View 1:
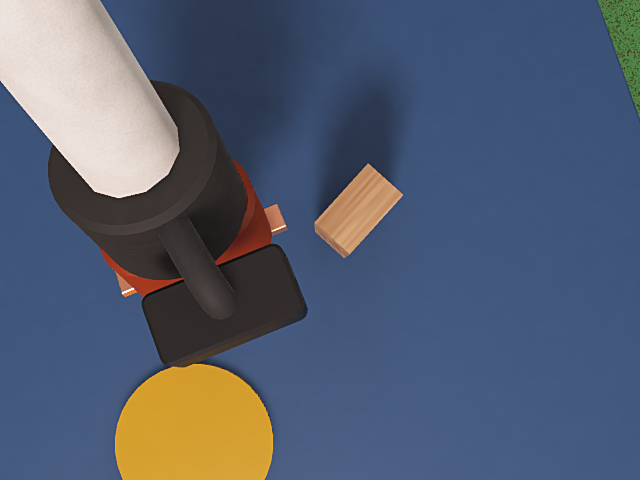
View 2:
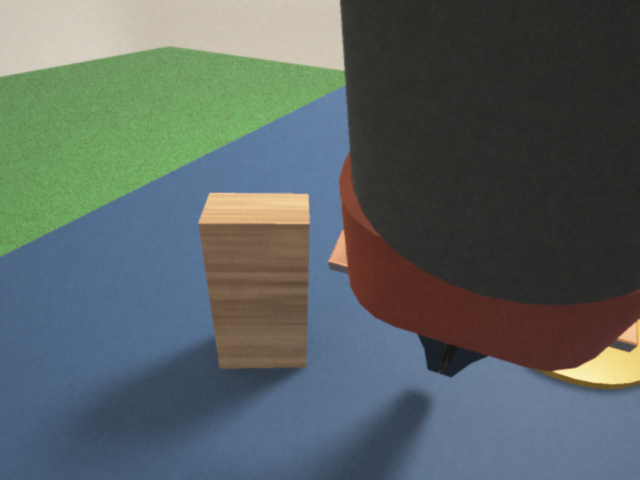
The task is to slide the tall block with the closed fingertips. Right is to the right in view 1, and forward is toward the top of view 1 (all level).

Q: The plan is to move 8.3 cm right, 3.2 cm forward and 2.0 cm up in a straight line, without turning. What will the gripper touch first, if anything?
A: The tall block
